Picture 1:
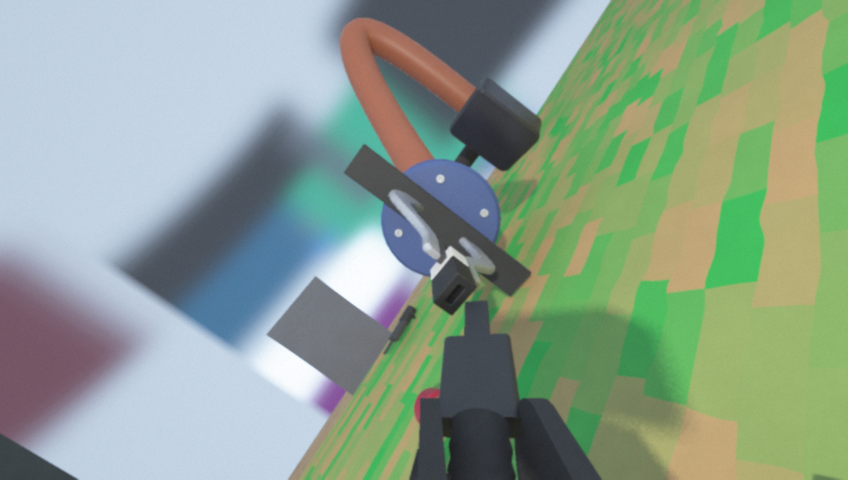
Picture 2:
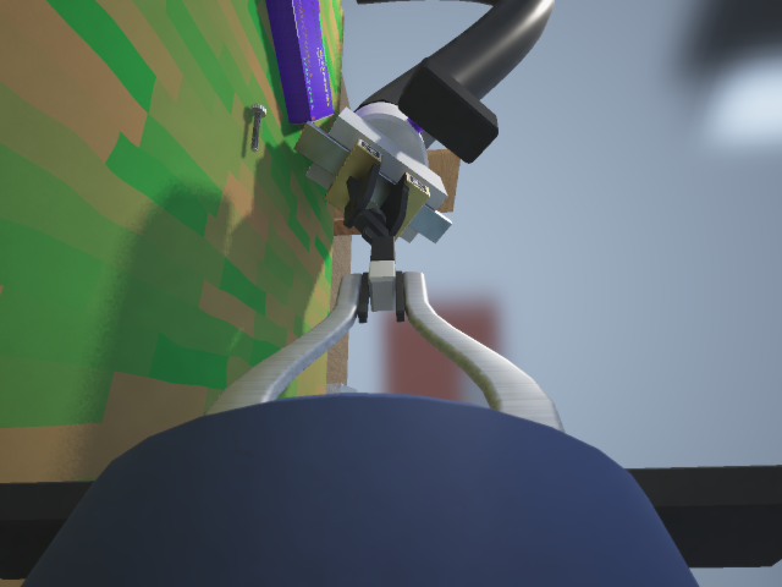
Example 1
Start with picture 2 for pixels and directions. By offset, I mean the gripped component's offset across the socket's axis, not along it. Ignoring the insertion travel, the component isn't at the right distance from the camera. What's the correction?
Move it farther from the camera.

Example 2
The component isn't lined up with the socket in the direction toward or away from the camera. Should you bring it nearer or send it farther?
Farther

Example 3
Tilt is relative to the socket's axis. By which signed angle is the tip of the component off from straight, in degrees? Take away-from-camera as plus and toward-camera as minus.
-14.0°

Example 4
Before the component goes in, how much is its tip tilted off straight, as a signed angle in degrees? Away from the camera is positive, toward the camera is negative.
-14.0°

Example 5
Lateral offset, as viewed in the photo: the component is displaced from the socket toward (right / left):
Left

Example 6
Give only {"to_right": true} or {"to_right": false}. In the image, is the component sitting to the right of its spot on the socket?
{"to_right": false}
